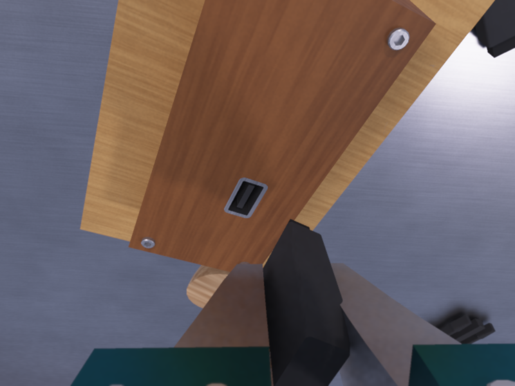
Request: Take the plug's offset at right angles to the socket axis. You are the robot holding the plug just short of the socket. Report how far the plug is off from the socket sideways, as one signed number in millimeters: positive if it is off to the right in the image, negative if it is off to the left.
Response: +11.9 mm

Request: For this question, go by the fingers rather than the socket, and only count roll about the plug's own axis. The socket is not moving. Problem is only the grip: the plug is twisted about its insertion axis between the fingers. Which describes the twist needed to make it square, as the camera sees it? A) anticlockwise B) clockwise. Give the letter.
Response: A

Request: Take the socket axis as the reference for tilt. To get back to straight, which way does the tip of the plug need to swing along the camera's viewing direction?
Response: Toward the camera

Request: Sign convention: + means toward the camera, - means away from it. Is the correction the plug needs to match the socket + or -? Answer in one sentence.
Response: The correction is +.

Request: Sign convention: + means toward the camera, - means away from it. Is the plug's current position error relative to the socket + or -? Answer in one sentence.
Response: The error is -.
